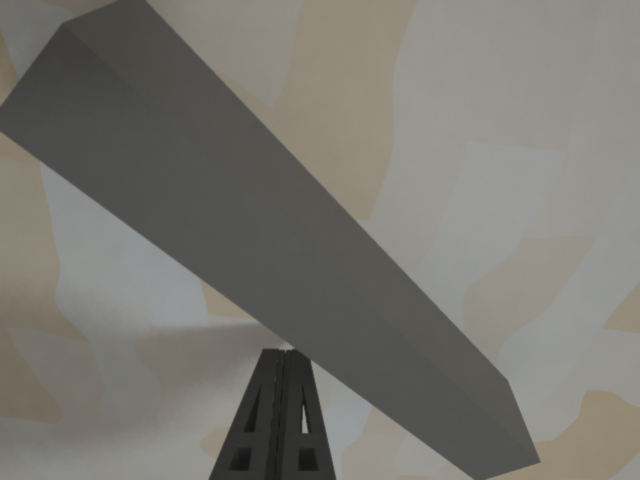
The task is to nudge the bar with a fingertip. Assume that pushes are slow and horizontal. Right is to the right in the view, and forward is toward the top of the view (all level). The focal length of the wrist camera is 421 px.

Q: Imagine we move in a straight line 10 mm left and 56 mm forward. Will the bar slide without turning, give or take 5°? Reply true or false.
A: false

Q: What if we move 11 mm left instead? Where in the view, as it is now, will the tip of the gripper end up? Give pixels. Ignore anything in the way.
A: (249, 357)
